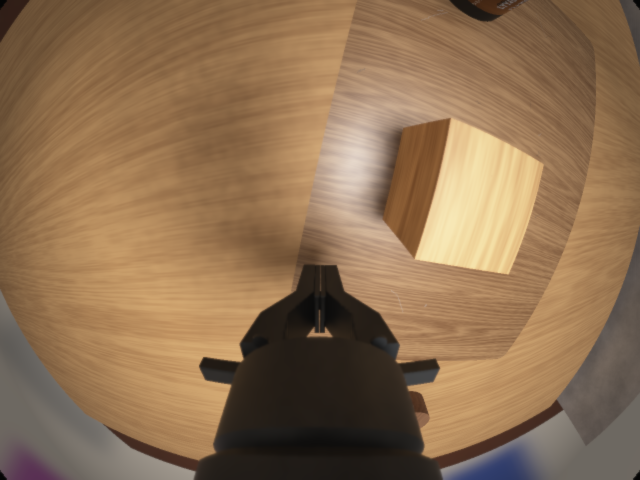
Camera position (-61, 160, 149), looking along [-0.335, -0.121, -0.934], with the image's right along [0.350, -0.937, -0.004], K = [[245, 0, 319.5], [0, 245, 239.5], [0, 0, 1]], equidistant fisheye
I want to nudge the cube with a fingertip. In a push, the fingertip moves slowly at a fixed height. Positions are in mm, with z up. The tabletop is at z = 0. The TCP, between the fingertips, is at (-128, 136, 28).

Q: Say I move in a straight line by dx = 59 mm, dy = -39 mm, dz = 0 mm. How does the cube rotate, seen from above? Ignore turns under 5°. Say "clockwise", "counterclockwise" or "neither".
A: neither
